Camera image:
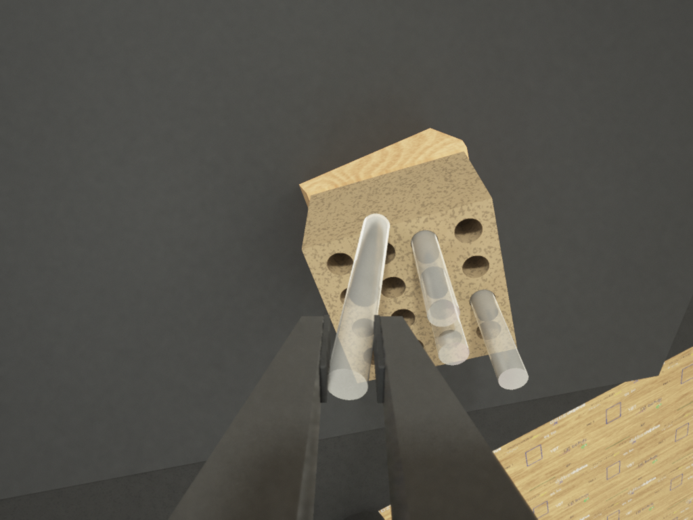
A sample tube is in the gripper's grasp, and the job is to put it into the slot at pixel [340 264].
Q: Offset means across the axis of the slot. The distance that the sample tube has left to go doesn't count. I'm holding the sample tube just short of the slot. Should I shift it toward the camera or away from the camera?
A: I should shift it away from the camera.

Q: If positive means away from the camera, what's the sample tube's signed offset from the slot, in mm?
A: -21 mm

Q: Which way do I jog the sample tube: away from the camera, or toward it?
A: away

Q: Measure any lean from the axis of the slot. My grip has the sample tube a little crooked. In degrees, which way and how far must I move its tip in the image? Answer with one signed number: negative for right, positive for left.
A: 8°

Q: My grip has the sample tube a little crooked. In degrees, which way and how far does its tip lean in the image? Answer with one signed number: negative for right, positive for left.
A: -8°

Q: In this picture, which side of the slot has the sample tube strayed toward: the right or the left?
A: It has strayed toward the right.

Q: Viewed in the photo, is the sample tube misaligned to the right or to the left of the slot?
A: Right

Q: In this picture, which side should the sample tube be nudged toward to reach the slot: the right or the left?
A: It should be nudged toward the left.
